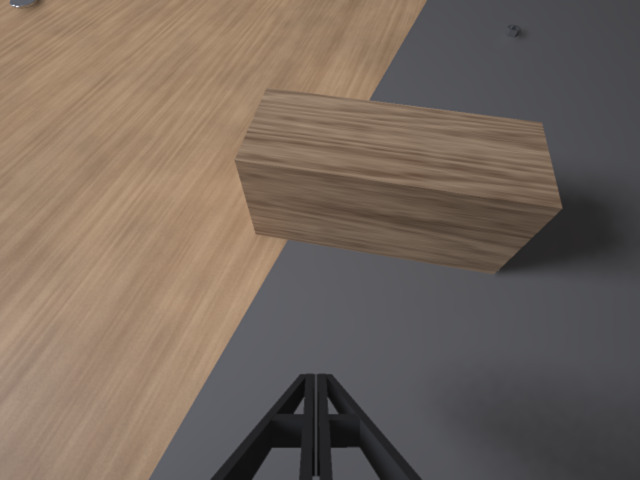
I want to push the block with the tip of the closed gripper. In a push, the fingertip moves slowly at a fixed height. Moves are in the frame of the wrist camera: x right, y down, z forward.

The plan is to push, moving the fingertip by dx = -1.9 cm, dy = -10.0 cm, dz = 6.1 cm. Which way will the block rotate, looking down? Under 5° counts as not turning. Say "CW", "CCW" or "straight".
CW
